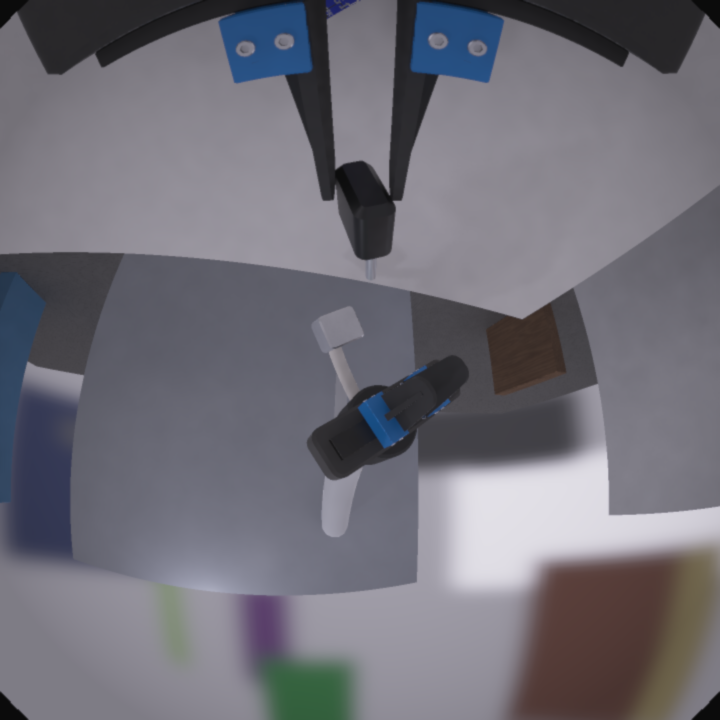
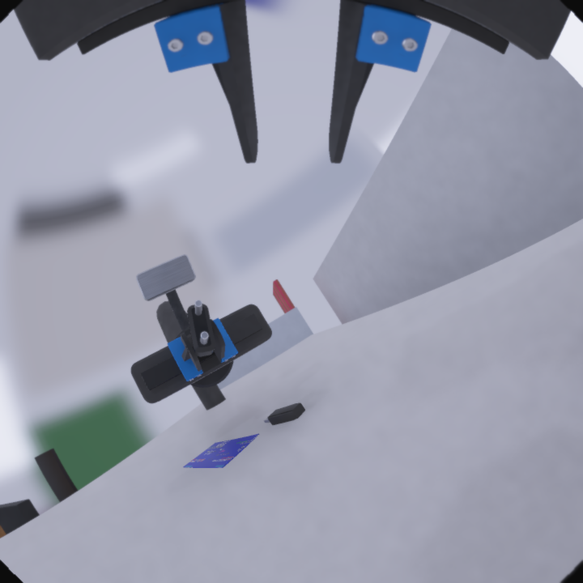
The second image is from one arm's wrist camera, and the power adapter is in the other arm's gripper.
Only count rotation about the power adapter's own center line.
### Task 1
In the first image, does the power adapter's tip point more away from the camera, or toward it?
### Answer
away
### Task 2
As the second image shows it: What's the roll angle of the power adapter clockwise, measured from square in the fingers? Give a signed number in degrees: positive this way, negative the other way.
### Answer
17.2
